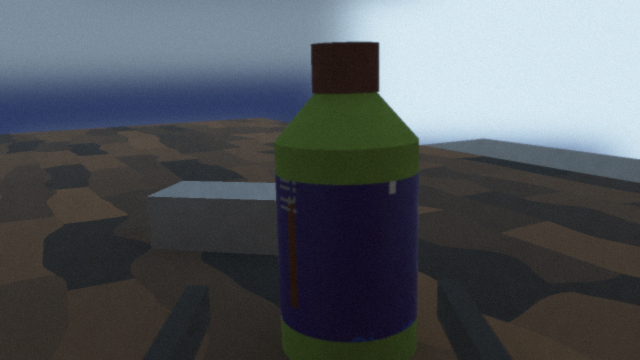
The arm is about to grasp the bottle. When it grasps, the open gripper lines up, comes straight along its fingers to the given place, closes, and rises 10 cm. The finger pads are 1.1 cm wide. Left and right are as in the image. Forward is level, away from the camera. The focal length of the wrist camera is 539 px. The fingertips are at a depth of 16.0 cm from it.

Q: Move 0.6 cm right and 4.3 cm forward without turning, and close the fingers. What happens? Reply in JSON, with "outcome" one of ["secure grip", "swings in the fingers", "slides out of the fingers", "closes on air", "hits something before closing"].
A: {"outcome": "closes on air"}
